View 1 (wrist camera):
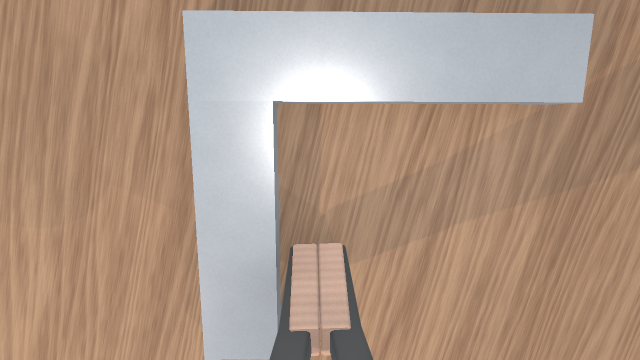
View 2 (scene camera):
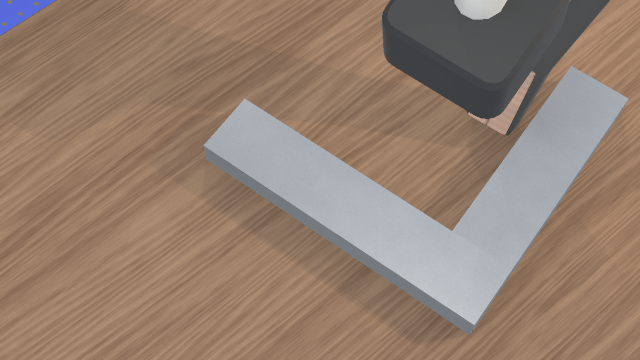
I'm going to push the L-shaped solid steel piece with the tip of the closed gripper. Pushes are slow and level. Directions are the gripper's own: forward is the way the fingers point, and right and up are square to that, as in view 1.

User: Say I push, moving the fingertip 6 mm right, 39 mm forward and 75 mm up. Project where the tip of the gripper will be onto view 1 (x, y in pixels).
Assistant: [330, 7]

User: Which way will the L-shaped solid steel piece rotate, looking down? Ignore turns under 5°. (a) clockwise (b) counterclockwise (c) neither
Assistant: c
